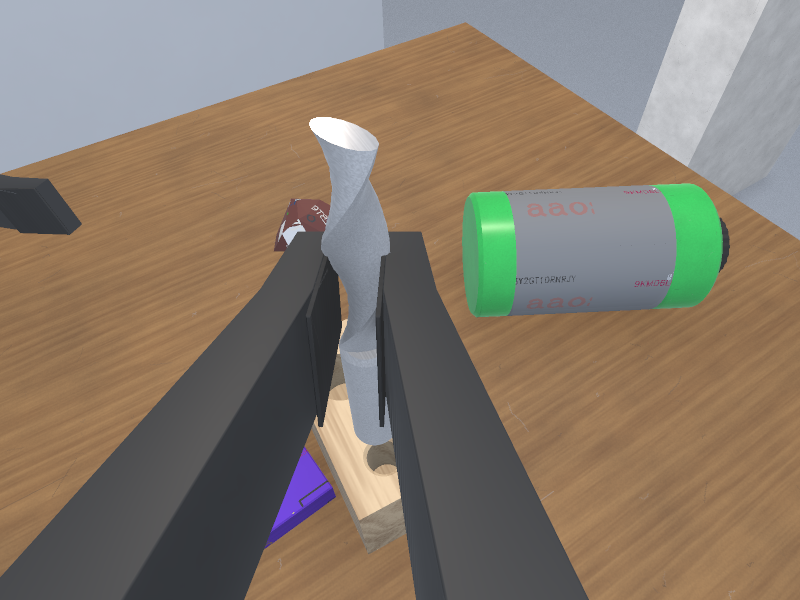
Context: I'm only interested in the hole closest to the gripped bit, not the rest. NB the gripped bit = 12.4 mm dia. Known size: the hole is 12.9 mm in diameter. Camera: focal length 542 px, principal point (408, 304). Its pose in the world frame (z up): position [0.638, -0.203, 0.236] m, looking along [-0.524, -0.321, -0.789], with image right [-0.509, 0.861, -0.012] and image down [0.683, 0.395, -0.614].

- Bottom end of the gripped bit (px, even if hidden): (375, 426)
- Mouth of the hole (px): (384, 455)
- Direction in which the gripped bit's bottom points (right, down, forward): [0.00, 0.61, 0.79]
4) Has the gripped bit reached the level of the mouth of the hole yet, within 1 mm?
No
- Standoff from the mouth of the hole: 45.0 mm
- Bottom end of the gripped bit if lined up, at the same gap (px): (376, 396)
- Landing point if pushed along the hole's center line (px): (383, 482)
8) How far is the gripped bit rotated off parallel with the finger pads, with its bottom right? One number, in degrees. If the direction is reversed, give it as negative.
0.0
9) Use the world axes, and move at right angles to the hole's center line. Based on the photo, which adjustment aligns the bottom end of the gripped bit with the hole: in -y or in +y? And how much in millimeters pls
4.9 mm -y
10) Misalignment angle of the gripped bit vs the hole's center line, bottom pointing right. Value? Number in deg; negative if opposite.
-0.7
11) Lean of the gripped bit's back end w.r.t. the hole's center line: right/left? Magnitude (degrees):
0.7° right
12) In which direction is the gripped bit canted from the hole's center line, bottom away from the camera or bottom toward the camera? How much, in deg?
0.1° away
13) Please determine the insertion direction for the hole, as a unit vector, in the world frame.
[0.00, 0.00, -1.00]
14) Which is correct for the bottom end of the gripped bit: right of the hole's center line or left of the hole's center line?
Left
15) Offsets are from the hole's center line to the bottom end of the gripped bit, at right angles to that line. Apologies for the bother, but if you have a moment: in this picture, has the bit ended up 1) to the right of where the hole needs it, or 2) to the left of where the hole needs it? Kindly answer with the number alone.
2
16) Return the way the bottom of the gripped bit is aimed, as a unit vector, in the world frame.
[0.01, -0.01, -1.00]
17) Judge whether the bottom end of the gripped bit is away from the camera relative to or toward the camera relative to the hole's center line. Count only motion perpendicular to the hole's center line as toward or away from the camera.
Toward
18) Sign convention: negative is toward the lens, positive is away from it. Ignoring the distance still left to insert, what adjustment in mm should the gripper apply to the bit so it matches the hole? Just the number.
9.6
